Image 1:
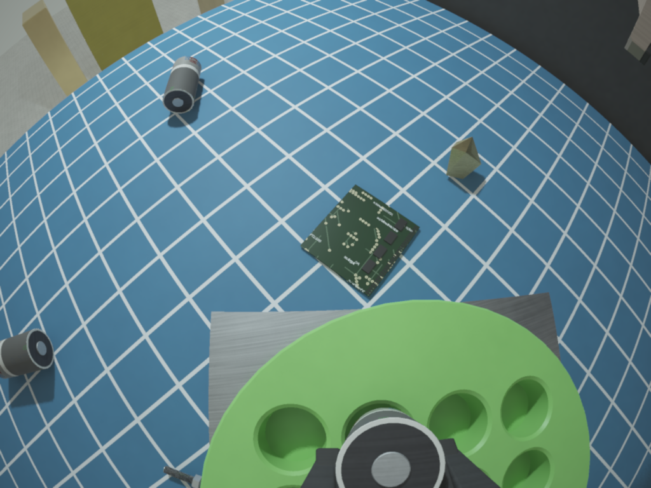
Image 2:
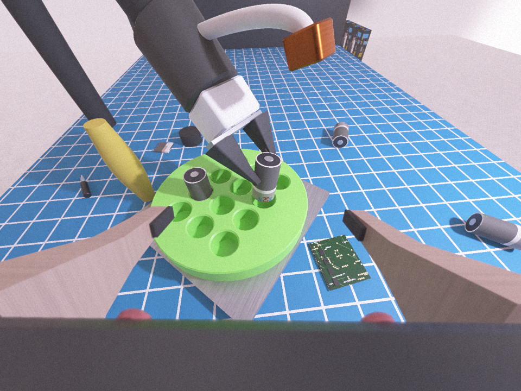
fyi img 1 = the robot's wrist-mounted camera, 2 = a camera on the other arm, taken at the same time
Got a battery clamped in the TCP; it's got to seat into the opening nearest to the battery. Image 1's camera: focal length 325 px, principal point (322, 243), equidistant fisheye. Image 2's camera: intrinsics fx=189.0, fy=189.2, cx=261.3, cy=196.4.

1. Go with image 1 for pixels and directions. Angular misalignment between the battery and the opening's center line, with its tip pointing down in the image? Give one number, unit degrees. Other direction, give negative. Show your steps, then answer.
Tip at (383, 440)
50 mm back along its center line: (389, 461)
If it were straight, that would be at (410, 465)
The difference has a component of 5.0 px up in the image
At about 2.73 px/mm, that's 5.0 / 2.73 = 1.8 mm
Its back end leans asin(1.8 / 50) = 2° that way, so its tip points down in the image
Answer: +2
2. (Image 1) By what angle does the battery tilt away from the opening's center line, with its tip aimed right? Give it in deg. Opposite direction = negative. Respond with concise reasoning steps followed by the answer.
Tip at (383, 440)
50 mm back along its center line: (389, 461)
If it were straight, that would be at (410, 465)
The difference has a component of 21.6 px left
At about 2.97 px/mm, that's 21.6 / 2.97 = 7.3 mm
Its back end leans asin(7.3 / 50) = 8° that way, so its tip points right
Answer: +8
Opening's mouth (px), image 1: (379, 436)
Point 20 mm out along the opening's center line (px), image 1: (387, 443)
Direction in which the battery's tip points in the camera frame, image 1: [0.15, 0.44, 0.89]
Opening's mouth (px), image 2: (263, 198)
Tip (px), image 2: (263, 194)
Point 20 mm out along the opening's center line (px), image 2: (263, 189)
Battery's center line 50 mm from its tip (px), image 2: (267, 166)
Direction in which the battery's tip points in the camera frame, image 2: [-0.11, 0.70, 0.70]
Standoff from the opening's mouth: 9.8 mm
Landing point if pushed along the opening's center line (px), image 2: (263, 198)
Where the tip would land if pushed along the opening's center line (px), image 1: (380, 437)
